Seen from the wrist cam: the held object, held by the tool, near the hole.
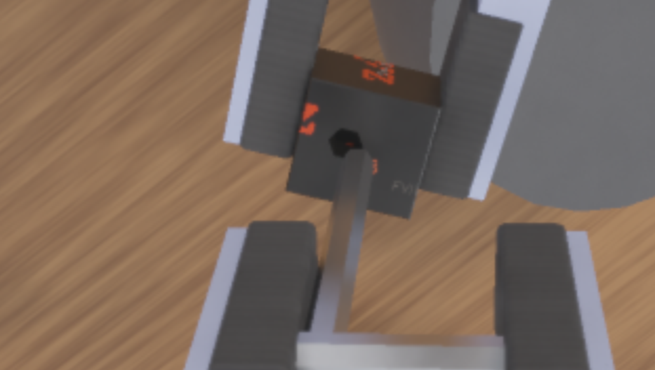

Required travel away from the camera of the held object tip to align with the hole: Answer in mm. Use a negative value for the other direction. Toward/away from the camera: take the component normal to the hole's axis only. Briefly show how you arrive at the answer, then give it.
Leading end at (358, 161), hole at (345, 143)
Gap along the axis ≈ 0.3 mm
Pushed straight in, it lands at (358, 161)
Its miss has a component of 15.3 px away from the camera
Scale that way ≈ 4.81 px/mm
Offset = 15.3 / 4.81 = 3.2 mm
So: -3.2

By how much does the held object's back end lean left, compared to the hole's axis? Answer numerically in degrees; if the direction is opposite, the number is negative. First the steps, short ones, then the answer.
Leading end at (358, 161)
50 mm back along its center line: (334, 283)
If it were straight, that would be at (341, 294)
The difference has a component of 7.9 px left
At about 6.49 px/mm, that's 7.9 / 6.49 = 1.2 mm
Its back end leans asin(1.2 / 50) = 1° that way, so its leading end points right
So: 1

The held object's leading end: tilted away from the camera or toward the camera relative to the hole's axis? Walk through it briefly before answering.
Leading end at (358, 161)
50 mm back along its center line: (334, 283)
If it were straight, that would be at (341, 294)
The difference has a component of 10.0 px toward the camera
At about 5.62 px/mm, that's 10.0 / 5.62 = 1.8 mm
Its back end leans asin(1.8 / 50) = 2° that way, so its leading end points away from the camera
So: Away

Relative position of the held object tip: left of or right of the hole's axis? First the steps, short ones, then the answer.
Leading end at (358, 161), hole at (345, 143)
Gap along the axis ≈ 0.3 mm
Pushed straight in, it lands at (358, 161)
Its miss has a component of 14.5 px right
Scale that way ≈ 5.27 px/mm
Offset = 14.5 / 5.27 = 2.8 mm
So: Right

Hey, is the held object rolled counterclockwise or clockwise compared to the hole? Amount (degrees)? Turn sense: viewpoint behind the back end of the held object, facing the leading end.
Counterclockwise, 14°

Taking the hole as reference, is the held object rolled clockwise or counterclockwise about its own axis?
Counterclockwise

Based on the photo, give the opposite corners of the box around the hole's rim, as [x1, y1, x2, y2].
[328, 128, 362, 159]

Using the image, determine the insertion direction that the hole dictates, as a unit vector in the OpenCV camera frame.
[0.04, -0.43, 0.90]

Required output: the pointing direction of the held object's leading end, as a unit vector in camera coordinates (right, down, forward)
[0.05, -0.39, 0.92]

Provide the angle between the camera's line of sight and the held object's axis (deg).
22°
